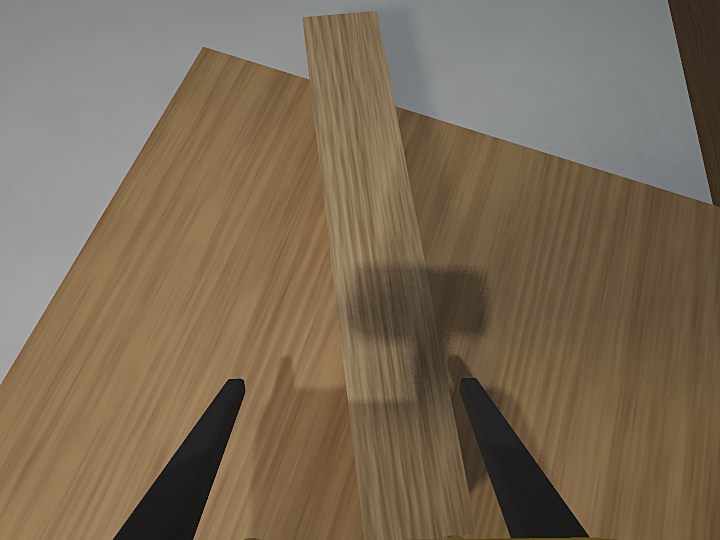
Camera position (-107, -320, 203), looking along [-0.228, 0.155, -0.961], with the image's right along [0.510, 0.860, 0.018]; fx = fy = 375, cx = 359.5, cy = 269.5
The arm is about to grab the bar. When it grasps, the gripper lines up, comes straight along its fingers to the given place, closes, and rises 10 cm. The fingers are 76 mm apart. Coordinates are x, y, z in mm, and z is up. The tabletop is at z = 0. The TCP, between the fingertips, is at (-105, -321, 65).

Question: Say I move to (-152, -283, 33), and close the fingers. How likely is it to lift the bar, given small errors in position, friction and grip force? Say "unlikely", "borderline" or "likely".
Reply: borderline

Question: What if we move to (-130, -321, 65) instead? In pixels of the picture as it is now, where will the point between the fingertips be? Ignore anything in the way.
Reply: (318, 324)

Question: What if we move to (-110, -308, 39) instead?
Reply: (373, 355)

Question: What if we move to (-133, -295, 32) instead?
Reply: (370, 300)

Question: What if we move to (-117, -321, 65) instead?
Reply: (336, 355)
